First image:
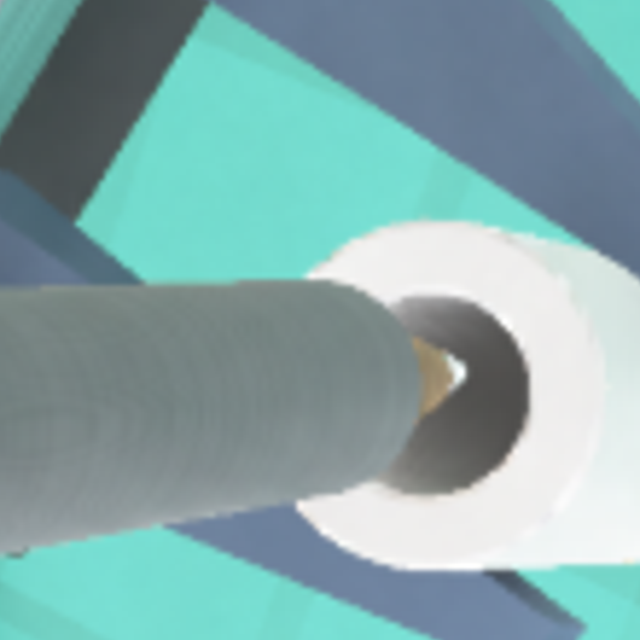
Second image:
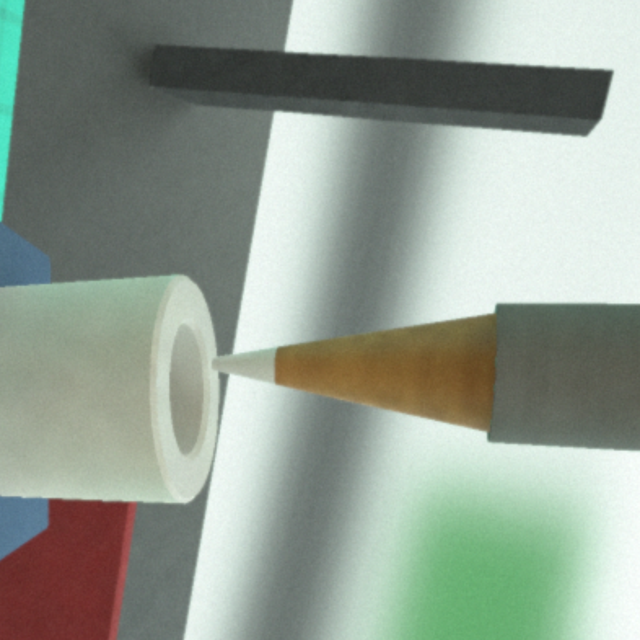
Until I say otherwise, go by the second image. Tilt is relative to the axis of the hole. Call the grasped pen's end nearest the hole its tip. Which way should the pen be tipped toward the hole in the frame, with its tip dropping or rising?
dropping
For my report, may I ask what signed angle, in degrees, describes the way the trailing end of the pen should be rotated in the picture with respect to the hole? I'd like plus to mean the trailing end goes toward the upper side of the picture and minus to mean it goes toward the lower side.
+3.3°
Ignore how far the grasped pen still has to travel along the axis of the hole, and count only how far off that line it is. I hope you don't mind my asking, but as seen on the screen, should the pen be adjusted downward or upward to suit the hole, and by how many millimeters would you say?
Downward, 2.1 mm
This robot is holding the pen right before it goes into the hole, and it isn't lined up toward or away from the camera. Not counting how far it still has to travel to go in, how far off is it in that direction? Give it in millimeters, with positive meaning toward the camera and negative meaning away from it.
-1.2 mm
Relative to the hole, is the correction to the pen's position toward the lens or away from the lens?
Toward the lens
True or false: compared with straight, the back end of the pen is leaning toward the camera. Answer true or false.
false
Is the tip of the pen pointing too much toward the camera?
Yes
